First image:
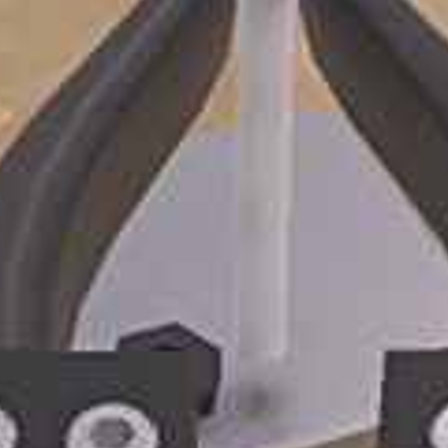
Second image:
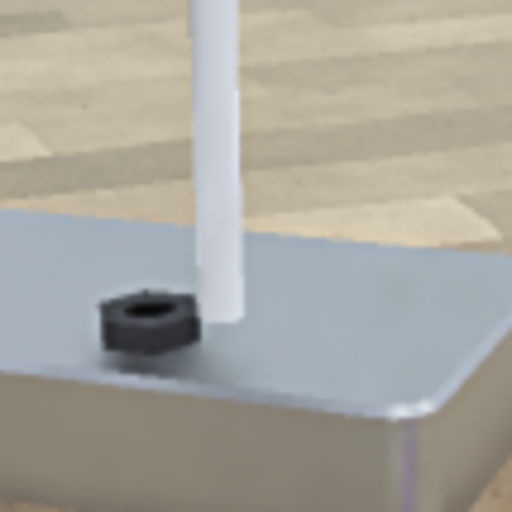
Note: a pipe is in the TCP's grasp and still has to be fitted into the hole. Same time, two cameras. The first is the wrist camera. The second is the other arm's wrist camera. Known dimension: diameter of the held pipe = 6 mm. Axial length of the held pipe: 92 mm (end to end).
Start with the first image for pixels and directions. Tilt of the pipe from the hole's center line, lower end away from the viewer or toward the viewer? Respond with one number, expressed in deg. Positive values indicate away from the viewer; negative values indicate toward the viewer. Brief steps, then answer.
If it were straight, the pipe would be seen about 44° from end-on
It's seen about 45° from end-on
Its top leans 45 - 44 = 1° away from the viewer, so its lower end points toward the viewer
Final answer: -1
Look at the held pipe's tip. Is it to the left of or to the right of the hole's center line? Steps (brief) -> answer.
Lower end at [261, 347], hole at [164, 364]
Gap along the axis ≈ 1.2 mm
Pushed straight in, it lands at [261, 353]
Its miss has a component of 97.2 px to the right
Scale that way ≈ 7.91 px/mm
Offset = 97.2 / 7.91 = 12.3 mm
Final answer: Right
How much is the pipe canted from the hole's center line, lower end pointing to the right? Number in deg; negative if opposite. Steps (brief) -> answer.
Lower end at [261, 347]
30 mm back along its center line: [263, 161]
If it were straight, that would be at [262, 165]
The difference has a component of 0.7 px to the right
At about 8.73 px/mm, that's 0.7 / 8.73 = 0.1 mm
Its top leans asin(0.1 / 30) = 0° that way
Final answer: 0
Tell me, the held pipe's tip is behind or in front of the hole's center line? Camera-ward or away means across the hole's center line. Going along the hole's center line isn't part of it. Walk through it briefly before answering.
The first image: lower end at [261, 347], hole at [164, 364]
The second image: lower end at [221, 315], hole at [149, 308]
Let g be the gap along the axis, d the offset away from the first image's camera, and s the offset to the right in the first image
s ≈ 12.3 mm
In the first image it looks 1.5 mm out along the axis: 0.69 g + 0.73 d - 0.03 s = 1.5
In the second image it looks -1.5 mm out along the axis: 0.94 g + 0.23 d - 0.24 s = -1.5
Solving: g = 1.2 mm, d = 1.4 mm
Final answer: Behind
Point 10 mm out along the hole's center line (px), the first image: [161, 308]
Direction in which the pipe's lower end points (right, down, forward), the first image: [-0.02, 0.88, 0.48]
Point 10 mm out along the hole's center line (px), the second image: [145, 239]
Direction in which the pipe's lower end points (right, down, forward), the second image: [0.02, 0.96, 0.28]
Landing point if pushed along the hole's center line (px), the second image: [221, 323]
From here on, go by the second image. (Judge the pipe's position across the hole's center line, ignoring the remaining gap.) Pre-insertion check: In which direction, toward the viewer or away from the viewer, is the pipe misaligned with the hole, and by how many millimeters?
Toward the viewer, 7.7 mm
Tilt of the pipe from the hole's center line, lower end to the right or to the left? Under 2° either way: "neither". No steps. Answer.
neither
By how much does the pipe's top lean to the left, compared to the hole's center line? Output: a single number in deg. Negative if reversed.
-1
